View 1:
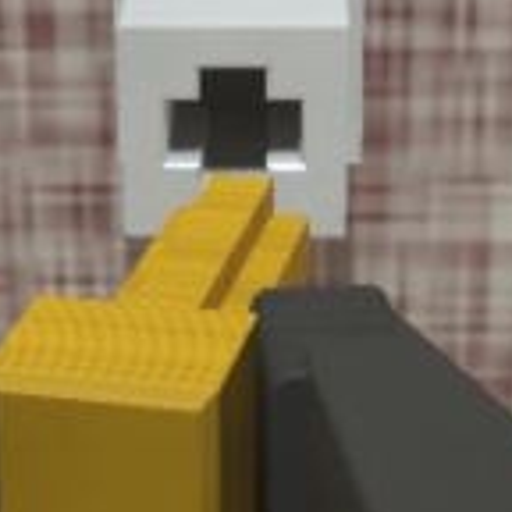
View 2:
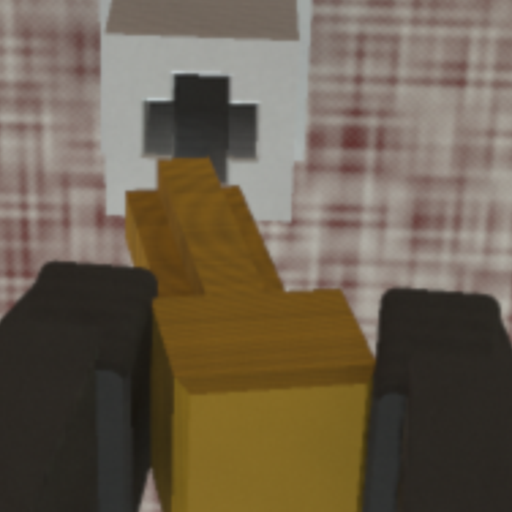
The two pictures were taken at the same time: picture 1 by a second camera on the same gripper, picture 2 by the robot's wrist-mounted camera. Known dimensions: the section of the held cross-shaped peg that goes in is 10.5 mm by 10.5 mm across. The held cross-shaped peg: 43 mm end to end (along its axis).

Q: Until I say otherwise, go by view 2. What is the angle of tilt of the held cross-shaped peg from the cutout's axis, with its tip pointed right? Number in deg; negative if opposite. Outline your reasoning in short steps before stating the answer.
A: Tip at (181, 209)
30 mm back along its center line: (241, 373)
If it were straight, that would be at (168, 363)
The difference has a component of 73.7 px right
At about 12.9 px/mm, that's 73.7 / 12.9 = 5.7 mm
Its rear end leans asin(5.7 / 30) = 11° that way, so its tip points left
=> -11
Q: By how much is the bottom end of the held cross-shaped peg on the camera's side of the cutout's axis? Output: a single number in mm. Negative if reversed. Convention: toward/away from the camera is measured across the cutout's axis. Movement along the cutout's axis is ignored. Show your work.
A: View 2: tip at (181, 209), cutout at (200, 130)
View 1: tip at (244, 236), cutout at (233, 133)
Let g be the gap along the axis, d the offset away from view 2's camera, and s the offset to the right in view 2
s ≈ -1.3 mm
In view 2 it looks 7.1 mm out along the axis: 0.36 g + 0.93 d + 0.01 s = 7.1
In view 1 it looks 7.9 mm out along the axis: 0.36 g - 0.93 d + 0.01 s = 7.9
Solving: g = 20.9 mm, d = -0.4 mm
=> 0.4
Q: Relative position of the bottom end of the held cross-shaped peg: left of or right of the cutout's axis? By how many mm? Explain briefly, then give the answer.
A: Tip at (181, 209), cutout at (200, 130)
Gap along the axis ≈ 21.0 mm
Pushed straight in, it lands at (187, 126)
Its miss has a component of 12.7 px left
Scale that way ≈ 9.92 px/mm
Offset = 12.7 / 9.92 = 1.3 mm
=> 1.3 mm left
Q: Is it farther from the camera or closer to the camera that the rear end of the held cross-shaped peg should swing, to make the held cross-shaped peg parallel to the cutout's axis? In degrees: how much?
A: 1° closer
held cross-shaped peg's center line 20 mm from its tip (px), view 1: (185, 341)
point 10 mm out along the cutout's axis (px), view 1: (231, 177)
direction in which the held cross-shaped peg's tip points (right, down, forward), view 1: [0.28, -0.35, 0.89]
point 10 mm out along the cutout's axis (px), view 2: (197, 167)
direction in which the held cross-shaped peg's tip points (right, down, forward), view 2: [-0.20, -0.55, 0.81]
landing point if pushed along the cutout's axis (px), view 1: (248, 137)
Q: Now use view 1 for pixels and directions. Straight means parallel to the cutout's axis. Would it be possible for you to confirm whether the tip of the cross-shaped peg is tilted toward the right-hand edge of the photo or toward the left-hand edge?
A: It is tilted toward the right-hand edge.
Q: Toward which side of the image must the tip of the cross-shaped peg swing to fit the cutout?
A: Left
